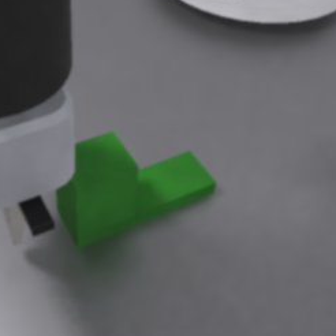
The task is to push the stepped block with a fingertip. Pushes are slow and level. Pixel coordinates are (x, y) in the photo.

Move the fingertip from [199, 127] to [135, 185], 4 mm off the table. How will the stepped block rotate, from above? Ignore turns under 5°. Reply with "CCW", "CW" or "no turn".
CW
